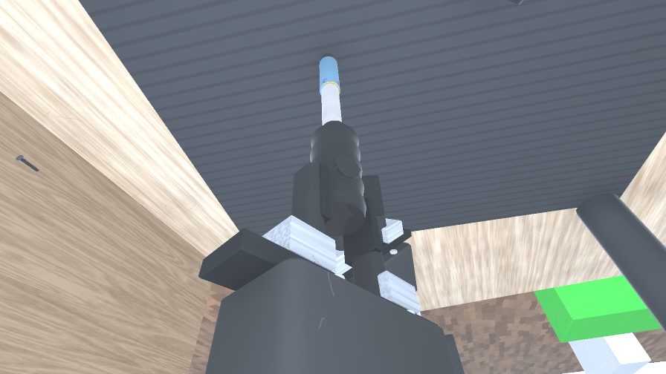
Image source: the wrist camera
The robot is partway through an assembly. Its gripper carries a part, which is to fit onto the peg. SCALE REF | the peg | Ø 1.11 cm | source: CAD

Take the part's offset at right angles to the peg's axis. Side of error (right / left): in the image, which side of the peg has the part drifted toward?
Right

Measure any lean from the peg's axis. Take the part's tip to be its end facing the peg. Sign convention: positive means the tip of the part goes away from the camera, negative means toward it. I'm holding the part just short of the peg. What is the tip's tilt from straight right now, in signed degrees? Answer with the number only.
-1.6

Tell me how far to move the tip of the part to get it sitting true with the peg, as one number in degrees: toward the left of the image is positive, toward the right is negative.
1.7°

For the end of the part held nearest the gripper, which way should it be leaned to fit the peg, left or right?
right

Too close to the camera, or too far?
Too close.

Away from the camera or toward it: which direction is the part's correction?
Away from the camera.
